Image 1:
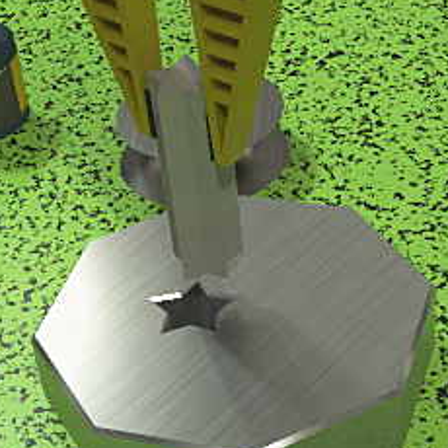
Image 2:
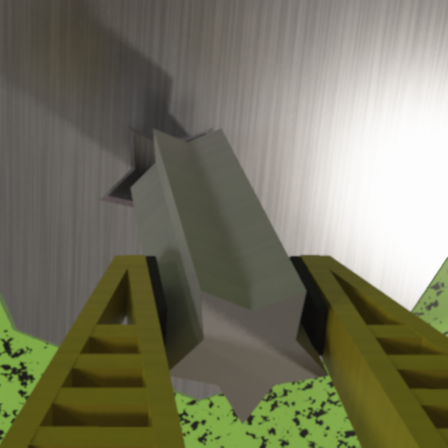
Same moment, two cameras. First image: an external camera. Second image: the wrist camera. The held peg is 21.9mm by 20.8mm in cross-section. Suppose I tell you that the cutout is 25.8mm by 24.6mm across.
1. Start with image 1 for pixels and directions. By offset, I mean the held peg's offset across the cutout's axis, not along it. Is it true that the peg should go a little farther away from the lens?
No
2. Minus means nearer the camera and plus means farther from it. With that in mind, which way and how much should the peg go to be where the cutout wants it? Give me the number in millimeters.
-4 mm
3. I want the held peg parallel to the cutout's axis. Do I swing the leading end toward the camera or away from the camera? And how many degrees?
Toward, 1 deg
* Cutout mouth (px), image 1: [192, 306]
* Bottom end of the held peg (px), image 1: [208, 260]
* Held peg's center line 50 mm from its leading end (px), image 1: [189, 122]
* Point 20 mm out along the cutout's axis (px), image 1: [186, 256]
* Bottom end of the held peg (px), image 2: [185, 171]
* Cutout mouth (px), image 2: [167, 181]
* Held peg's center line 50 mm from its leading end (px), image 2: [228, 296]
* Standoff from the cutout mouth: 14 mm
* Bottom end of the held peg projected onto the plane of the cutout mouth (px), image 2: [176, 148]
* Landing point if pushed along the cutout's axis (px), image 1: [212, 295]
